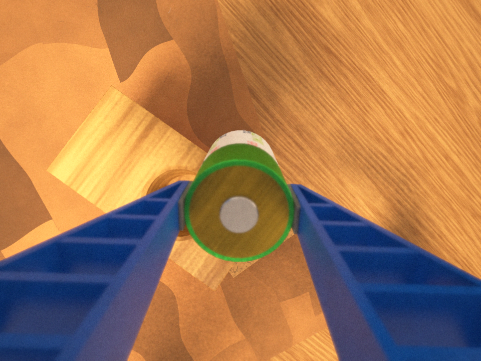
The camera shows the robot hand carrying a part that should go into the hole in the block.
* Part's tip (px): (240, 164)
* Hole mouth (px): (178, 202)
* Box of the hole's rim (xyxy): [144, 168, 212, 237]
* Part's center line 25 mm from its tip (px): (240, 179)
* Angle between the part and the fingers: 0°
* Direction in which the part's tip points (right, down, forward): [0.01, -0.29, 0.96]
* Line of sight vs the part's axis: 14°
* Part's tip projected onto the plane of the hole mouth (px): (239, 166)
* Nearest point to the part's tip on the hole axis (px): (174, 202)

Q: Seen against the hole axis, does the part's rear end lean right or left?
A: Left

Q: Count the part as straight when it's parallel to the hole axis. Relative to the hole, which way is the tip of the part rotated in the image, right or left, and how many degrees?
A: Right, 2 degrees

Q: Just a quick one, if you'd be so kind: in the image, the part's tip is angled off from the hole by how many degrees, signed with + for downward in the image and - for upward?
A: -21°

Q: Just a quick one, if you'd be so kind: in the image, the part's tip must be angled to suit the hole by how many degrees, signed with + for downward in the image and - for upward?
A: +21°

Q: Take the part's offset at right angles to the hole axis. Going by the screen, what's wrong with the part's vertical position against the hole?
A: It's high
